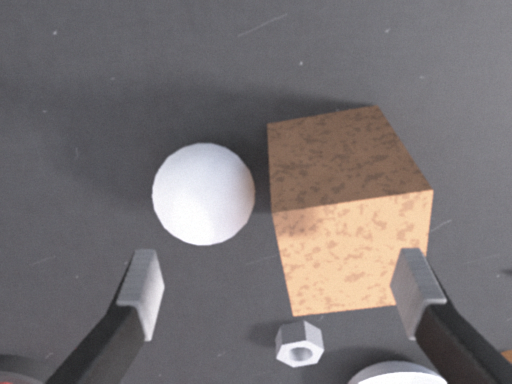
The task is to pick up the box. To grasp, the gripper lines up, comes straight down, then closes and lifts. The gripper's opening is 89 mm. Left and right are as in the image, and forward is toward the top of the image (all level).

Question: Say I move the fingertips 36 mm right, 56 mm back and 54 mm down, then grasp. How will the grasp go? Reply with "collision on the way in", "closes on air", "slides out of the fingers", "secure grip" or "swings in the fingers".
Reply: secure grip

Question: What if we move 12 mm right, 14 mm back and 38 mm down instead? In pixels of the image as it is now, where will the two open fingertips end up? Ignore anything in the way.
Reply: (204, 229) and (388, 227)

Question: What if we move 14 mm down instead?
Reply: (166, 243) and (383, 242)
